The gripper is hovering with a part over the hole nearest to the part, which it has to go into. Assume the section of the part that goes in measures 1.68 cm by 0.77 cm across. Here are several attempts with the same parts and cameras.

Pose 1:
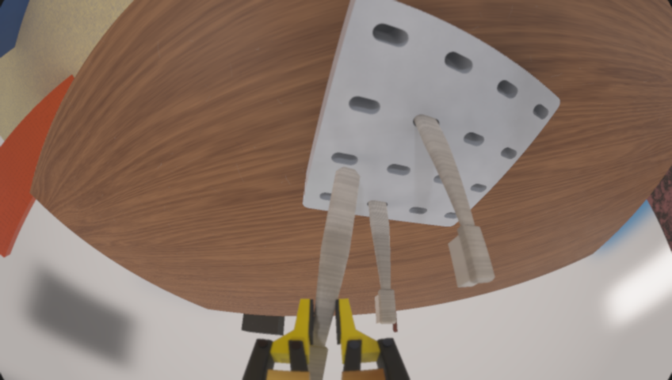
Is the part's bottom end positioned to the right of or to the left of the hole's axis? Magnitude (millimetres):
right, 2.5 mm

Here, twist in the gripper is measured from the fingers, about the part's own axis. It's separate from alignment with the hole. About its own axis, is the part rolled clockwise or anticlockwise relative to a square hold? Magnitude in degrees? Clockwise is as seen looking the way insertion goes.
clockwise, 10°

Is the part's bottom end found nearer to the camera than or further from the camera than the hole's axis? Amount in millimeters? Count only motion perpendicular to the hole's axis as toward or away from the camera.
further, 0.2 mm
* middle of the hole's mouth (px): (344, 159)

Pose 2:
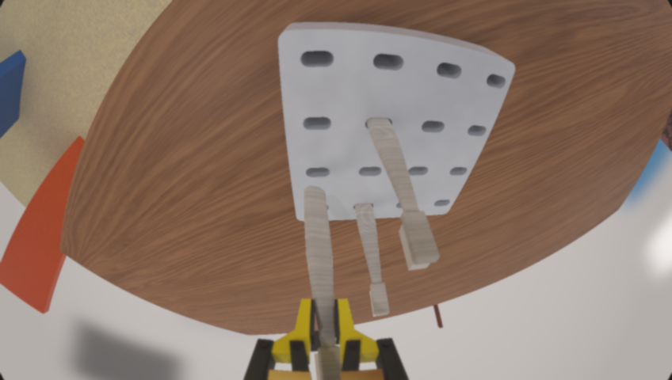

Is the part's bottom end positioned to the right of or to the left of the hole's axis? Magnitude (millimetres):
left, 3.0 mm

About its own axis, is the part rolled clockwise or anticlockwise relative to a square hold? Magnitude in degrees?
clockwise, 20°

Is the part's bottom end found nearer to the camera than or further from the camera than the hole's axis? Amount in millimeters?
further, 2.3 mm
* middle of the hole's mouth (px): (317, 172)

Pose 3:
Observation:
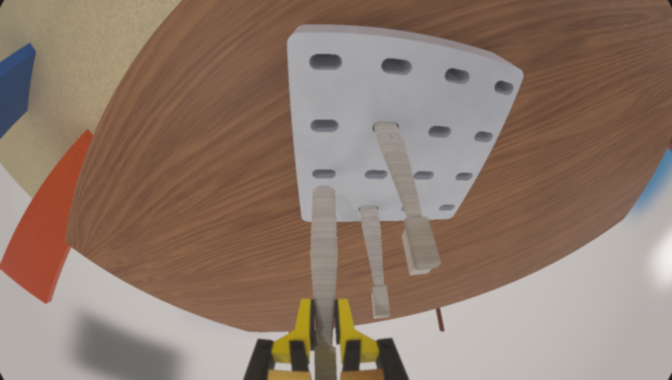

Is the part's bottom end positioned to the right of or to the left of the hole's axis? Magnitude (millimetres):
0.0 mm

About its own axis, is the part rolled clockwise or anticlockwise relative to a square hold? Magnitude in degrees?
0°

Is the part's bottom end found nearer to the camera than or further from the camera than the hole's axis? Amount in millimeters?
0.0 mm
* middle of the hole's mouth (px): (324, 174)

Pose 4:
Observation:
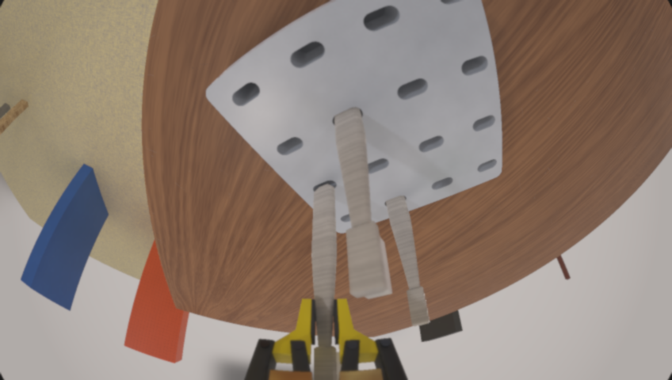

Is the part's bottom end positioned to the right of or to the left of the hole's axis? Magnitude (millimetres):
left, 0.4 mm

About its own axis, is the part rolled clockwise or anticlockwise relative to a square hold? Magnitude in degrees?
anticlockwise, 31°

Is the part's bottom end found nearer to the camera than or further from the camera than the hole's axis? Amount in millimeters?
nearer, 1.1 mm
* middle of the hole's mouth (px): (324, 187)

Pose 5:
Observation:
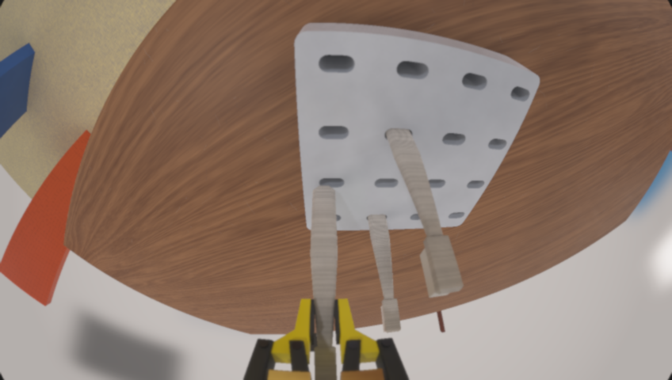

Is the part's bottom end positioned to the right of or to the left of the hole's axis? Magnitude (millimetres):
left, 5.9 mm

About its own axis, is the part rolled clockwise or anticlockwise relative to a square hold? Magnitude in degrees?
0°

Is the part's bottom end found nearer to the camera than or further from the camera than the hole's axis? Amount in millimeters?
further, 2.6 mm
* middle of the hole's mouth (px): (331, 182)

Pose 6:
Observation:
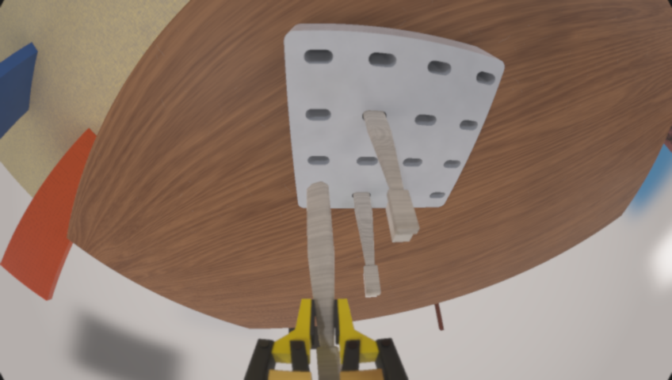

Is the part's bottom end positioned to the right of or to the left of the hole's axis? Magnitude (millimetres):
left, 0.3 mm

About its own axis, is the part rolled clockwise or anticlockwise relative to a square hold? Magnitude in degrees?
anticlockwise, 21°

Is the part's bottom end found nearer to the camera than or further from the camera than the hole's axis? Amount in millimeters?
nearer, 5.6 mm
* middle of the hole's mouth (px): (318, 160)

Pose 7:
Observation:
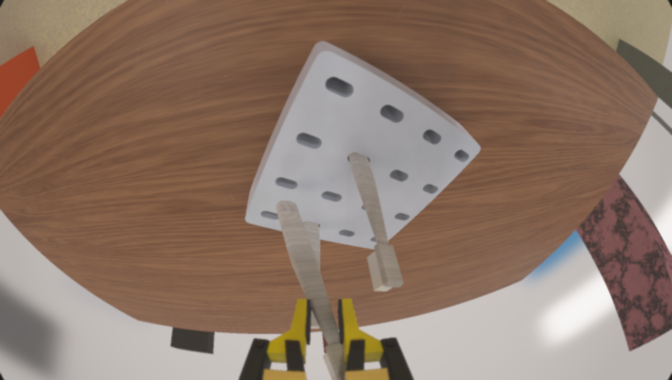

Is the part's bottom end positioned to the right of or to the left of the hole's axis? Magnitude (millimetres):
left, 0.2 mm

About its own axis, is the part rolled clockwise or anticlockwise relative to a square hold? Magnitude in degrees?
clockwise, 19°

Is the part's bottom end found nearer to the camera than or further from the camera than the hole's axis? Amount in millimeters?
further, 4.4 mm
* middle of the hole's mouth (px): (286, 183)
